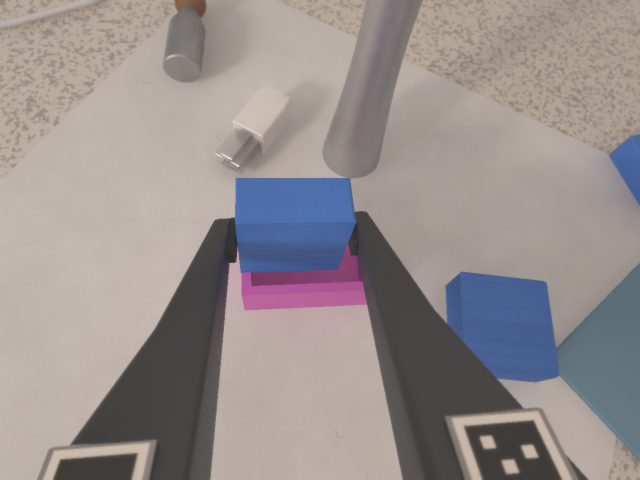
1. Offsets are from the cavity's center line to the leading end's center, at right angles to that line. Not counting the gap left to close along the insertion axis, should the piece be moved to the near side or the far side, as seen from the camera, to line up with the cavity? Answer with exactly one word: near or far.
far

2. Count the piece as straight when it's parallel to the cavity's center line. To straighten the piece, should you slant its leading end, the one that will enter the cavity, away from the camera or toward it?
away

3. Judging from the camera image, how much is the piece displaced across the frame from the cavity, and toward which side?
7 mm toward the left

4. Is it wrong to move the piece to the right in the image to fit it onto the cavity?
No

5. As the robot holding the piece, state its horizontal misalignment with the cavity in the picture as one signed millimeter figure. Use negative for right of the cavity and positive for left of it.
+7 mm
